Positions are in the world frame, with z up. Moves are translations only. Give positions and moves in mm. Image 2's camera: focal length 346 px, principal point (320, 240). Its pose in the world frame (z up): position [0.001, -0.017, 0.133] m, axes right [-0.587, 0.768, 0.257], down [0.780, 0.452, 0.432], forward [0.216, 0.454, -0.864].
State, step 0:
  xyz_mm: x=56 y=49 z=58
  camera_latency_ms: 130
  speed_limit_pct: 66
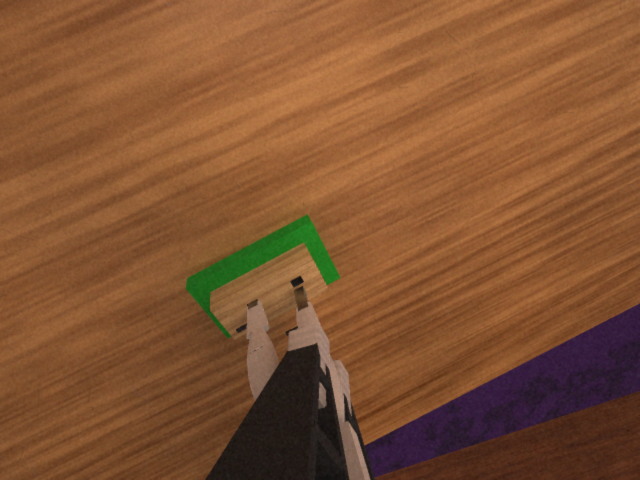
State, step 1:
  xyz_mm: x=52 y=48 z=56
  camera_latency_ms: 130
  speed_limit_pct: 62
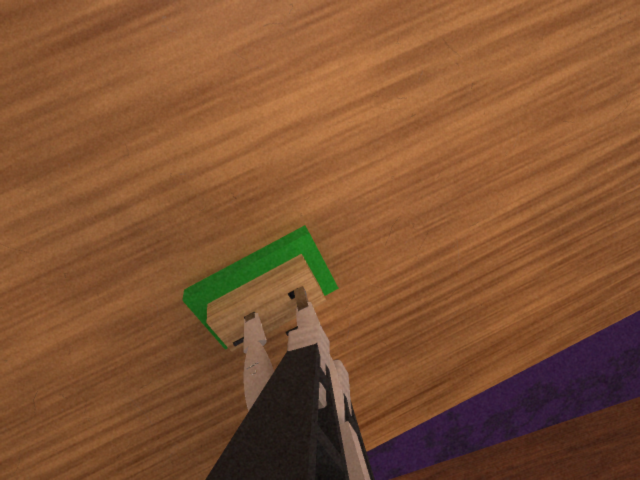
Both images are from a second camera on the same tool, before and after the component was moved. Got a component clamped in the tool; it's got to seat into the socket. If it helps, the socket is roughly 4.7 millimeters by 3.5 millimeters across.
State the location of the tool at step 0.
x=56 y=49 z=58
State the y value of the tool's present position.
48 mm
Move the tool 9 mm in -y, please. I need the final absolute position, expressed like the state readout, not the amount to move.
x=52 y=39 z=56
